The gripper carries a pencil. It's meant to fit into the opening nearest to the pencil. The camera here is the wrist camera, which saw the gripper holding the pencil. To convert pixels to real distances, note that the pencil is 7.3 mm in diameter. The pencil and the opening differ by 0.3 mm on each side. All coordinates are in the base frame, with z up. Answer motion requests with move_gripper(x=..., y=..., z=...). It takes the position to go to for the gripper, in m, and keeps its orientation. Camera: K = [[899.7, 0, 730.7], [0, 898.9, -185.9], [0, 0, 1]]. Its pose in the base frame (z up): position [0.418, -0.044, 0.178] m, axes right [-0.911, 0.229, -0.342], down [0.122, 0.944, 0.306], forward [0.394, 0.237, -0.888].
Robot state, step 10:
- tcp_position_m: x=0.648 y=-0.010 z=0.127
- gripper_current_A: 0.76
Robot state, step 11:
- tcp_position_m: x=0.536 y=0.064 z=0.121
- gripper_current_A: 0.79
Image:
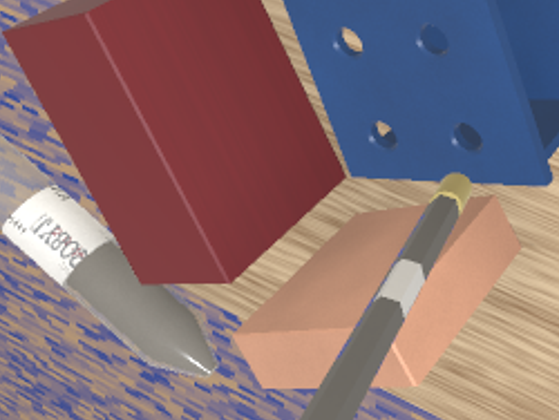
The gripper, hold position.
move_gripper(x=0.536, y=0.064, z=0.121)
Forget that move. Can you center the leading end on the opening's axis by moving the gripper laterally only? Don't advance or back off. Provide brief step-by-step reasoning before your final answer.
Now at x=0.536 y=0.064 z=0.121
Move by x=0.005 y=-0.004 z=0.000
x: 0.536 + 0.005 = 0.541
y: 0.064 - 0.004 = 0.060
z: 0.121 + 0.000 = 0.121
So: move_gripper(x=0.541, y=0.060, z=0.121)
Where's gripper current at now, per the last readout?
0.79 A
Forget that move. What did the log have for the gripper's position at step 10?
x=0.648 y=-0.010 z=0.127
